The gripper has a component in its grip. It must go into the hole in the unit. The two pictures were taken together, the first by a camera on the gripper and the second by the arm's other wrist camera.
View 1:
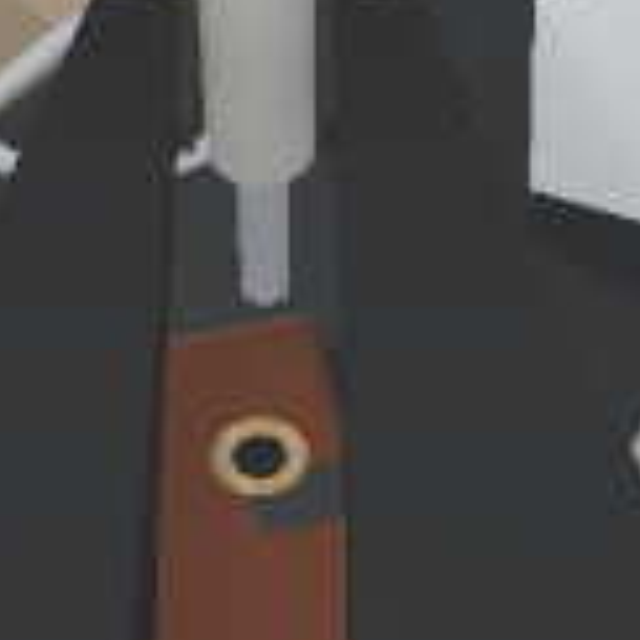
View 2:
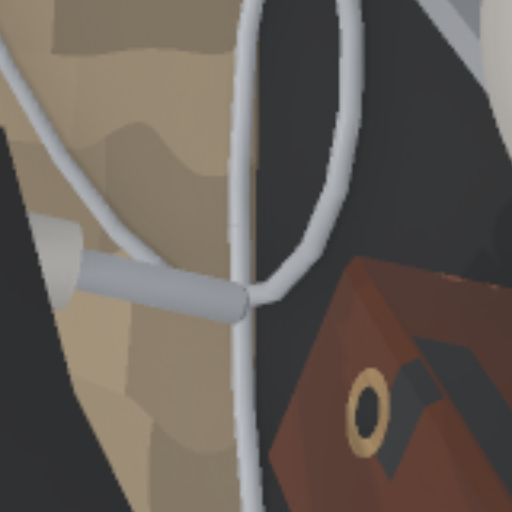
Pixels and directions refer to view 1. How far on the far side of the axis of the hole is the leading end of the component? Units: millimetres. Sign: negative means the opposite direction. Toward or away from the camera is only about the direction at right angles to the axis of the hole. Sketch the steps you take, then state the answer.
View 1: tip at (265, 290), hole at (259, 456)
View 2: tip at (243, 305), hole at (367, 412)
Let g be the gap along the axis, d the offset away from view 1's camera, and s the offset to the right in view 1
s ≈ 1.2 mm
In view 1 it looks 14.3 mm out along the axis: 0.56 g + 0.83 d - 0.01 s = 14.3
In view 2 it looks 12.6 mm out along the axis: 0.89 g + 0.33 d - 0.31 s = 12.6
Solving: g = 10.9 mm, d = 9.9 mm
Final answer: 9.9
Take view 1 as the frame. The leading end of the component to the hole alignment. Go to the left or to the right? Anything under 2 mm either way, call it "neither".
neither
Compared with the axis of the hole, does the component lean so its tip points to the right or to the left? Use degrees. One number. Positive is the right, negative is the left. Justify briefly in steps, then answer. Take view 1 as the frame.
Tip at (265, 290)
30 mm back along its center line: (257, 35)
If it were straight, that would be at (254, 38)
The difference has a component of 3.4 px to the right
At about 13.57 px/mm, that's 3.4 / 13.57 = 0.3 mm
Its tail end leans asin(0.3 / 30) = 1° that way, so its tip points to the left
Final answer: -1
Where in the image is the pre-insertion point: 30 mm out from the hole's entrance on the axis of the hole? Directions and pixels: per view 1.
(247, 234)
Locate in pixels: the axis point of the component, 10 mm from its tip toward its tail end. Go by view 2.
(146, 283)
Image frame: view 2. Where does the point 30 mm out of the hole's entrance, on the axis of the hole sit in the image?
(60, 351)
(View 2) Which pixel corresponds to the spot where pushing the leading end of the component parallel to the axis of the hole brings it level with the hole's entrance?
(345, 326)
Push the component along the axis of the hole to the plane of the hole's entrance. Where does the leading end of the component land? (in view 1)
(268, 364)
